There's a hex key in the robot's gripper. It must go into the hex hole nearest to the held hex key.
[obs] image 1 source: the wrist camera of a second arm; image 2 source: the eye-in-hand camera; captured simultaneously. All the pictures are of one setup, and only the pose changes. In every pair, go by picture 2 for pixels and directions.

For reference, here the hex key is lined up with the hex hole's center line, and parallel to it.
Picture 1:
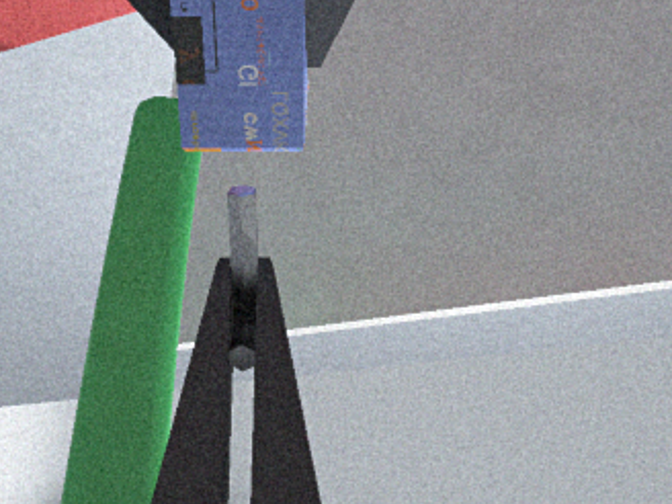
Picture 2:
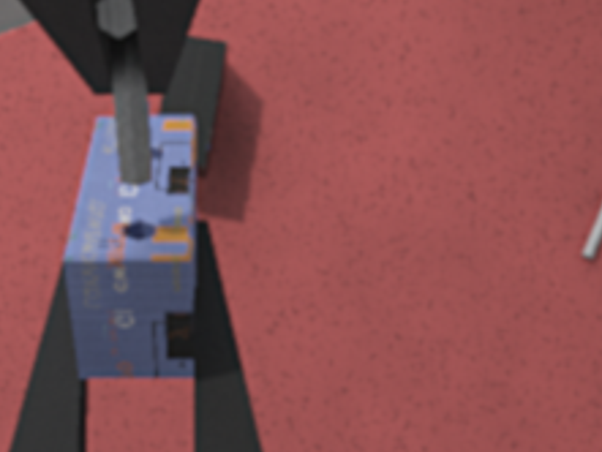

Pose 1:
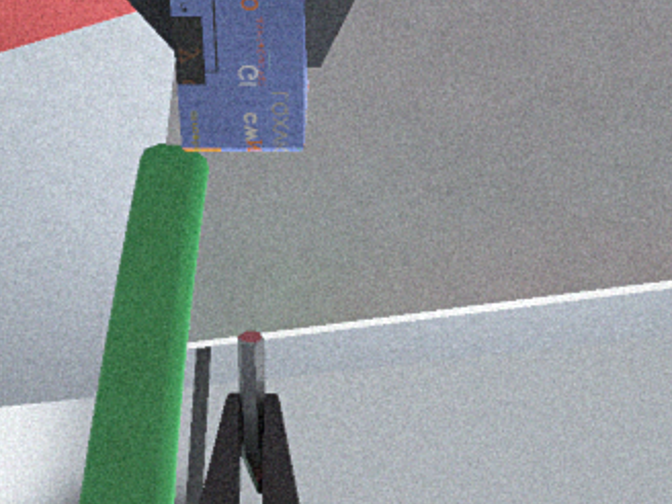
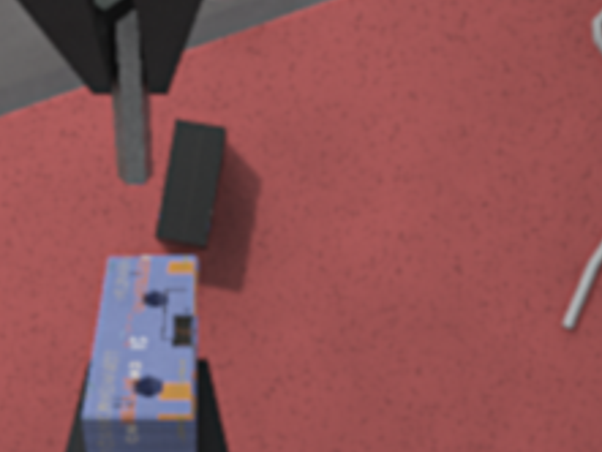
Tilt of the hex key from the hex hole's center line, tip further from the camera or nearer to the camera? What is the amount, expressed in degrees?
Further, 2°
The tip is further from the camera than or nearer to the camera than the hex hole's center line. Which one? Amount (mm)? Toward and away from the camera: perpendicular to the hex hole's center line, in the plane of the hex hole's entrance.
Further, 3.8 mm
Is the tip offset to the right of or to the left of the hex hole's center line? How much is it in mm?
Right, 0.2 mm
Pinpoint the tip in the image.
x=135, y=177
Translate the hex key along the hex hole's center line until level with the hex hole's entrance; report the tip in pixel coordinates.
x=148, y=374

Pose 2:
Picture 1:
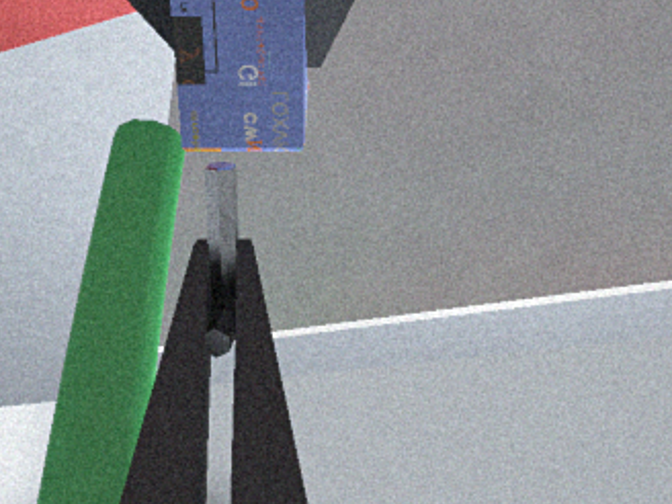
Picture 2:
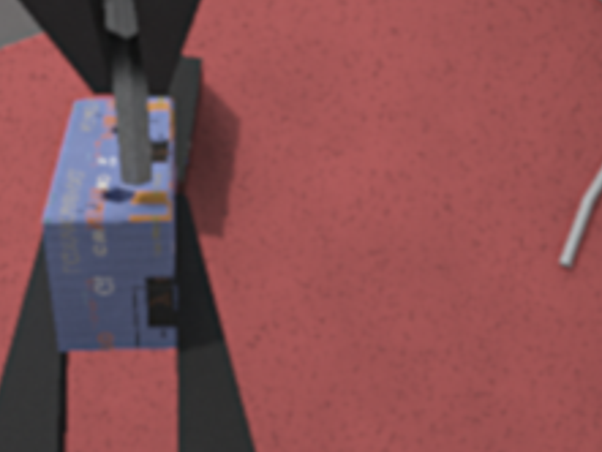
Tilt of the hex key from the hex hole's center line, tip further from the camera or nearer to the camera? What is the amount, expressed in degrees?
Further, 3°
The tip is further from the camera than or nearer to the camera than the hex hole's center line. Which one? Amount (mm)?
Nearer, 3.9 mm
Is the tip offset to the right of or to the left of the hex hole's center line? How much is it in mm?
Right, 3.9 mm
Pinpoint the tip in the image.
x=136, y=179
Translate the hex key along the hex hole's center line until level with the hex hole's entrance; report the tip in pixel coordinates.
x=138, y=200

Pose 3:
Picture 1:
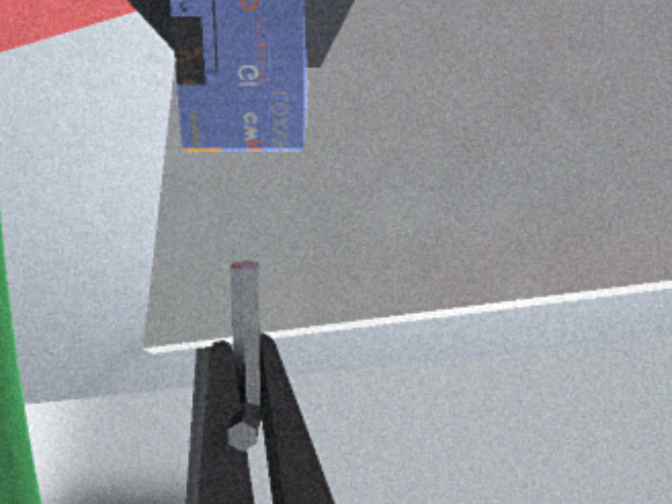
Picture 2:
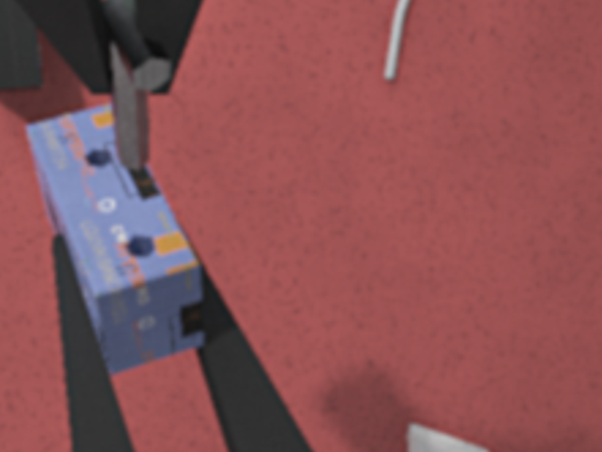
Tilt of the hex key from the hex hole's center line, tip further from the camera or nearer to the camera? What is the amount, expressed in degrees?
Further, 11°
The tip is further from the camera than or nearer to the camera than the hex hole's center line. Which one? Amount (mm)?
Nearer, 2.7 mm
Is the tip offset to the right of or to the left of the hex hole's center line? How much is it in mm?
Right, 0.5 mm
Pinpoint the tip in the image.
x=133, y=157
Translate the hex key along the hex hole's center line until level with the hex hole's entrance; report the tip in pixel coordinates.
x=144, y=253

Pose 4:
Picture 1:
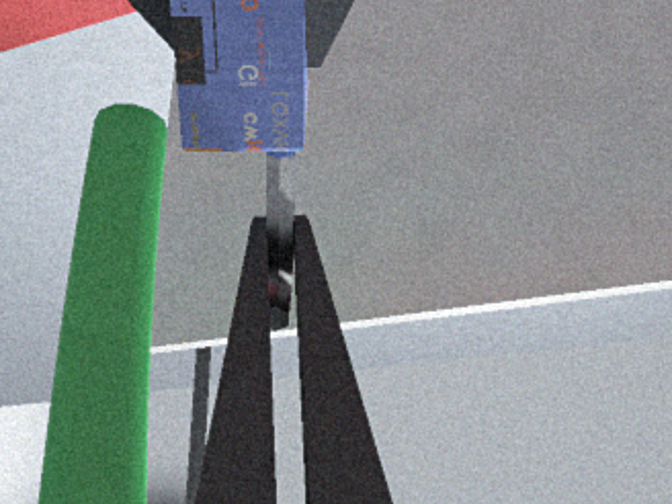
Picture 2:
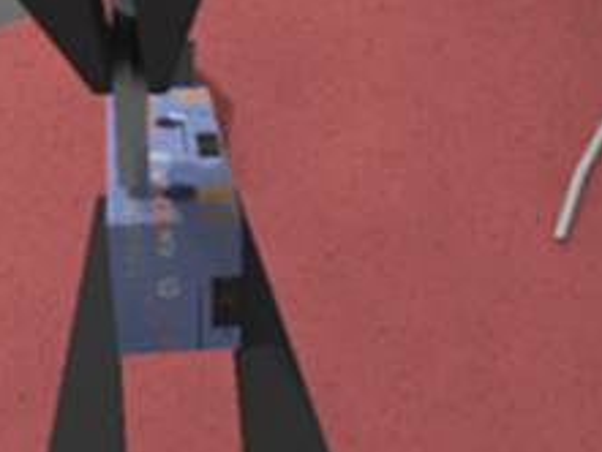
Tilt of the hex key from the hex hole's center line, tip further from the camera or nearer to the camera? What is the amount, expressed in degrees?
Nearer, 7°
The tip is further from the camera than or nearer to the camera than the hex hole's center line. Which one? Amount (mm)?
Nearer, 0.5 mm
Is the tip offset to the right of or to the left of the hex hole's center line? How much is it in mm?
Left, 9.5 mm
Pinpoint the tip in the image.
x=133, y=183
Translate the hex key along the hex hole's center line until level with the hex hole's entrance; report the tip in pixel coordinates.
x=134, y=194
